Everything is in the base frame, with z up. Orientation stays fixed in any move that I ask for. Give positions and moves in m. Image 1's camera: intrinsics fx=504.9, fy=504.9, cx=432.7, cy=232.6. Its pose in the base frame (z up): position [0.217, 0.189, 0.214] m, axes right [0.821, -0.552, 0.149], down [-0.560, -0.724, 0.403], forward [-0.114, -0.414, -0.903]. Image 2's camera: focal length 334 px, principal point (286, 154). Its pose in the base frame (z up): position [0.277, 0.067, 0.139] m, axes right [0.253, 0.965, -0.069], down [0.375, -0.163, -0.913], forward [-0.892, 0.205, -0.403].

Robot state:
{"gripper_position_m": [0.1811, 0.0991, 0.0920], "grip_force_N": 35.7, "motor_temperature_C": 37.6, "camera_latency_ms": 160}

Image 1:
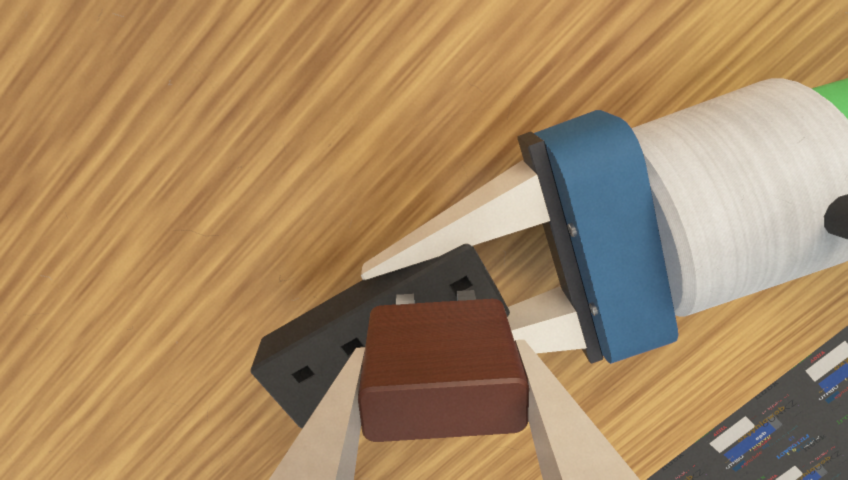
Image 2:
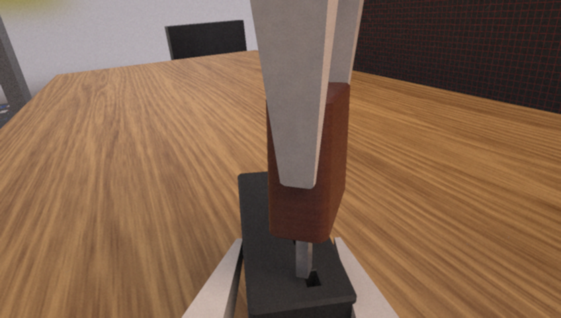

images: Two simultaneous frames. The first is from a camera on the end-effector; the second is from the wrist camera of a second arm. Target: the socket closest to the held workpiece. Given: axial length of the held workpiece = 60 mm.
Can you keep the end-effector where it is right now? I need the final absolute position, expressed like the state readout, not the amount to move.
[0.1811, 0.0991, 0.0920]
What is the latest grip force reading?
35.7 N
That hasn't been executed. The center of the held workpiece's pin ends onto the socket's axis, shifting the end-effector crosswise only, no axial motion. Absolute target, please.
[0.1800, 0.0970, 0.0921]
